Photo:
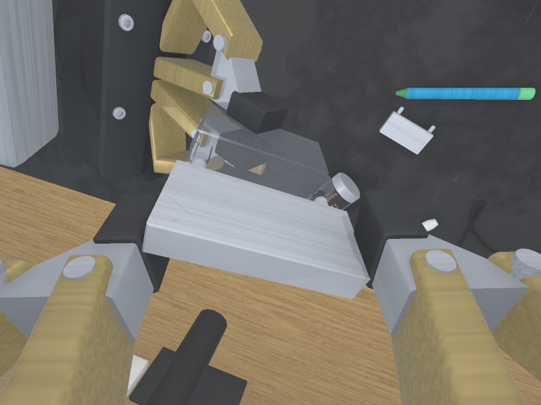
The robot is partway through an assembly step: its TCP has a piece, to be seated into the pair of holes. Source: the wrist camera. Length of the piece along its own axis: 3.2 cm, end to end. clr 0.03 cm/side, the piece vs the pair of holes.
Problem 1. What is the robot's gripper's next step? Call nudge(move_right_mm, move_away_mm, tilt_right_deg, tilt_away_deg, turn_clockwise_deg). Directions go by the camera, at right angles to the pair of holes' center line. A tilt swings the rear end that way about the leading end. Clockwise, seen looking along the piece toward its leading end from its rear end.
nudge(0.0, -0.1, 0, 0, 0)

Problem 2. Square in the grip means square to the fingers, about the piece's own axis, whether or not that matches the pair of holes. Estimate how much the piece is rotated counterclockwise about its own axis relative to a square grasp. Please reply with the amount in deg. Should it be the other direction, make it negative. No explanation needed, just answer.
-21

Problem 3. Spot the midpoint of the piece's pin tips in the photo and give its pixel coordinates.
(262, 182)

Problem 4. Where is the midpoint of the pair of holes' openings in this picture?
(262, 178)

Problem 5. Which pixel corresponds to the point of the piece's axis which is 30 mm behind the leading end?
(262, 260)

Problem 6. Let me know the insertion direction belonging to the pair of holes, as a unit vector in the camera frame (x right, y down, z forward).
[-0.02, -0.60, 0.80]

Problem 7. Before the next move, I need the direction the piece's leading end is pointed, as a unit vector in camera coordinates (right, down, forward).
[-0.02, -0.60, 0.80]

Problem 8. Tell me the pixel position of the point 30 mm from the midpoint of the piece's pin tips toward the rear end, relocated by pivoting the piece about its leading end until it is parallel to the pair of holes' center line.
(262, 260)

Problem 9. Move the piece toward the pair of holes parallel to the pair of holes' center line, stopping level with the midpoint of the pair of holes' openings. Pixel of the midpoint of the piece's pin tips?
(262, 178)

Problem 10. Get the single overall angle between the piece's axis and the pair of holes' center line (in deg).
0 degrees
